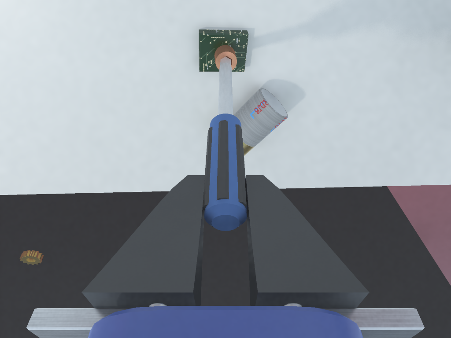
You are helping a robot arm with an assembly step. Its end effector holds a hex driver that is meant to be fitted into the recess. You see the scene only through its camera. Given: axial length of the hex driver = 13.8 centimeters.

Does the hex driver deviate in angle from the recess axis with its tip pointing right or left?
Right

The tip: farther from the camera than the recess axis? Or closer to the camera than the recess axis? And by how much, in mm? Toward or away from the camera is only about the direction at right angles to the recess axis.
Closer, 0.5 mm

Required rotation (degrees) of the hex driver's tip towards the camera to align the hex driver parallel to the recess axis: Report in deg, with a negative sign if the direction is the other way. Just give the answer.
1
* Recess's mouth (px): [226, 62]
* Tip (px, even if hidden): [225, 62]
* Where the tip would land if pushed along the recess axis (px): [225, 61]
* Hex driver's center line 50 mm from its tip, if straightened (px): [233, 100]
